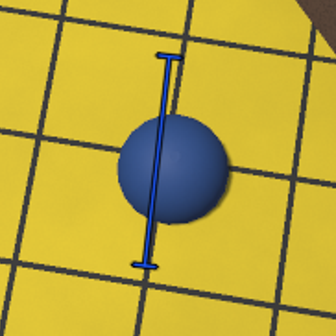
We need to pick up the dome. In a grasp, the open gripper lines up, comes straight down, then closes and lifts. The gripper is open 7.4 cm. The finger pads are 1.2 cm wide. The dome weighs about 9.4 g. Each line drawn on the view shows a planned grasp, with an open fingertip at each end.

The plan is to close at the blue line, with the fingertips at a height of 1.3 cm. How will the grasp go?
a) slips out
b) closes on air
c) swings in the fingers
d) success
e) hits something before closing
a
